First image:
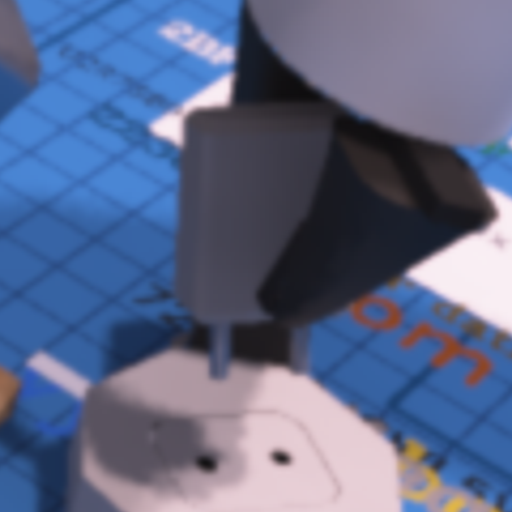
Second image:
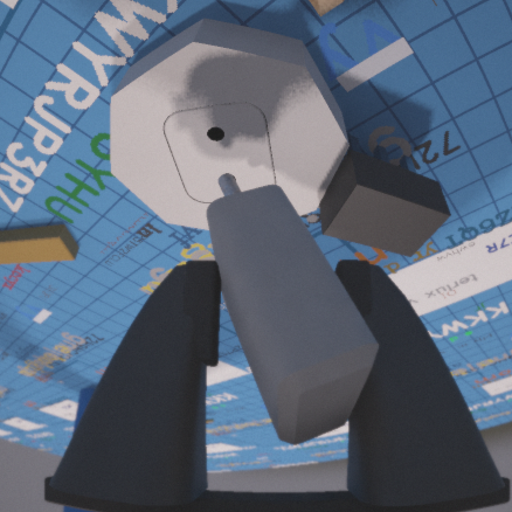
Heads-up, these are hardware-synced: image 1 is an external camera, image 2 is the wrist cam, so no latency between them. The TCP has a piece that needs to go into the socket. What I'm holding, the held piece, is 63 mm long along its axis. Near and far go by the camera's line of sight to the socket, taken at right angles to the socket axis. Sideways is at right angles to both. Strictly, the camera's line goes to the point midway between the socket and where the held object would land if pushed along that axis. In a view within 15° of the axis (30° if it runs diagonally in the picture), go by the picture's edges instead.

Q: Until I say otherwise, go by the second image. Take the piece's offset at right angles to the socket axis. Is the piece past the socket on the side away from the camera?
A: No
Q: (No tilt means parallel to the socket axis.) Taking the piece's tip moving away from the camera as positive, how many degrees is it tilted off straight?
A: 8°
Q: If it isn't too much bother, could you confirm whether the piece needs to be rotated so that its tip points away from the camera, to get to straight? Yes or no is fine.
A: No
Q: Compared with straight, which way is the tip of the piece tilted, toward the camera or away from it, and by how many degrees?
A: Away from the camera, 8°
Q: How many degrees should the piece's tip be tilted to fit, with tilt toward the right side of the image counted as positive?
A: 20°
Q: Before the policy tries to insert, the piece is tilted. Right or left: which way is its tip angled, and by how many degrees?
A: Left, 20 degrees
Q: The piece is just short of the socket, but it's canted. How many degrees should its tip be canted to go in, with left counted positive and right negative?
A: -20°
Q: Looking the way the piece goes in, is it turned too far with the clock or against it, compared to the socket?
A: With it
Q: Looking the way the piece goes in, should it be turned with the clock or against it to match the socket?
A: Against it
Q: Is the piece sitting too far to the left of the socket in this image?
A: No
